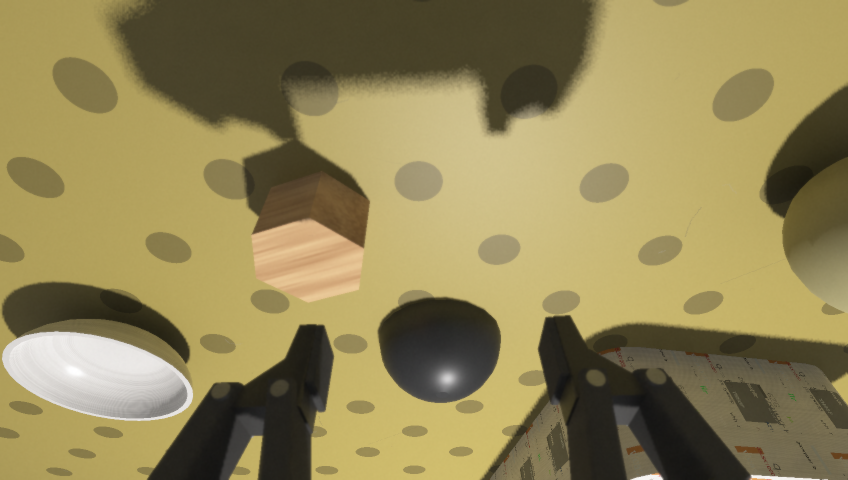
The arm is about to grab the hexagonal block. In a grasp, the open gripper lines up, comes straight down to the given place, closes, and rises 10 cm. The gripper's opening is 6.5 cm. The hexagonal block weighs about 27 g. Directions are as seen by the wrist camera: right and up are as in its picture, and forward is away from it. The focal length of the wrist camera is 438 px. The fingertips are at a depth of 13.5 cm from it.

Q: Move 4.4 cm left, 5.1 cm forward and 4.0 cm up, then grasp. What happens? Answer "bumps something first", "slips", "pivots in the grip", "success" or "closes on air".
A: success
